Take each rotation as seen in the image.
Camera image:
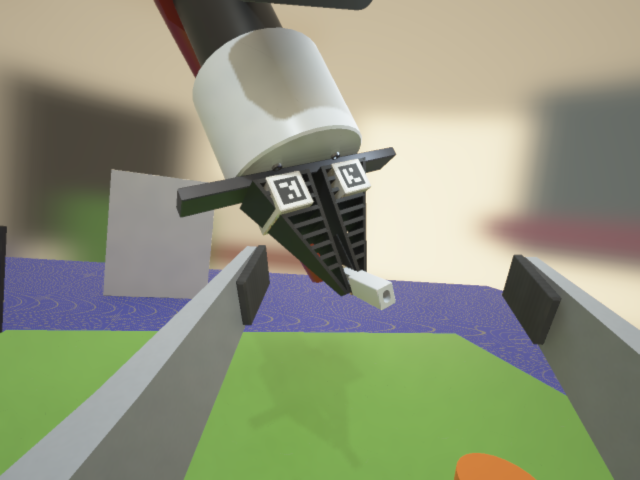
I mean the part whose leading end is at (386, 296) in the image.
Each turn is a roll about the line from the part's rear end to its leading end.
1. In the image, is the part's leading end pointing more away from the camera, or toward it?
Toward
